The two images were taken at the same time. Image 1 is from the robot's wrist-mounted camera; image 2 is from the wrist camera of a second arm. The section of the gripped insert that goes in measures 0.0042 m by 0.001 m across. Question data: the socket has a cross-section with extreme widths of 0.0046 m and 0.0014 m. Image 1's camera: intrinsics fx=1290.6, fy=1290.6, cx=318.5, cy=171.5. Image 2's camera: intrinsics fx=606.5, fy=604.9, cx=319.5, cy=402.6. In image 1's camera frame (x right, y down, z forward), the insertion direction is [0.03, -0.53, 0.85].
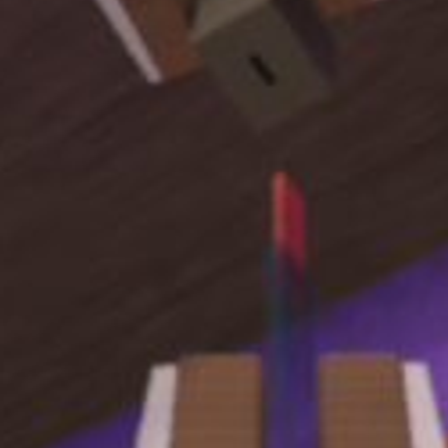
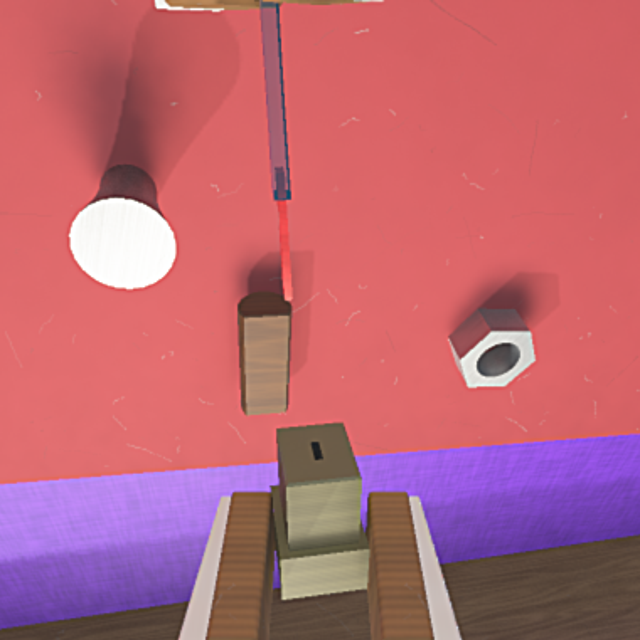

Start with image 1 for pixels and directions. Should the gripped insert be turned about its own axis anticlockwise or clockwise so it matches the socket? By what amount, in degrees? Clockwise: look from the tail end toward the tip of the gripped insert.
3 deg anticlockwise
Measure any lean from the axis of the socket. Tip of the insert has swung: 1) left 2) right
1
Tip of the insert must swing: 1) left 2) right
2
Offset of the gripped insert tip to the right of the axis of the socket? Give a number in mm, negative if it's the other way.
+4.4
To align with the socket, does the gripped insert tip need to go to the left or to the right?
Left
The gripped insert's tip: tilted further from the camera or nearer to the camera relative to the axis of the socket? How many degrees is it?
2 deg nearer
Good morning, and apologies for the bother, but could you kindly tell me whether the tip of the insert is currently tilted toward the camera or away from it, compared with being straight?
Toward
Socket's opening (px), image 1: (262, 70)
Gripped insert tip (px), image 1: (288, 187)
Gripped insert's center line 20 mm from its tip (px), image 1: (290, 311)
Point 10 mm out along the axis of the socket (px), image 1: (256, 110)
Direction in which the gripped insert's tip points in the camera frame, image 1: [-0.03, -0.56, 0.83]
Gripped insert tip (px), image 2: (287, 294)
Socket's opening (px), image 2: (316, 450)
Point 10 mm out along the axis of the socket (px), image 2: (316, 398)
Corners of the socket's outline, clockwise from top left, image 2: (310, 442), (318, 441), (323, 459), (314, 460)
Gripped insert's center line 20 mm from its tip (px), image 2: (277, 136)
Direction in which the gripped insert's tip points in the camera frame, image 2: [0.03, 0.86, 0.52]
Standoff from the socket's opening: 25.9 mm
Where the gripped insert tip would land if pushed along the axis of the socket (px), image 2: (292, 443)
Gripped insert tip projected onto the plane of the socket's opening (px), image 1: (299, 72)
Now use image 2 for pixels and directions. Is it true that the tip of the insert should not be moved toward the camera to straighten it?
Yes
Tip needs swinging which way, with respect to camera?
Away from the camera.
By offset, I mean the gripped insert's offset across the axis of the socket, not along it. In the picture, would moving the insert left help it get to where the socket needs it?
No
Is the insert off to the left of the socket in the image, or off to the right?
It's off to the left.
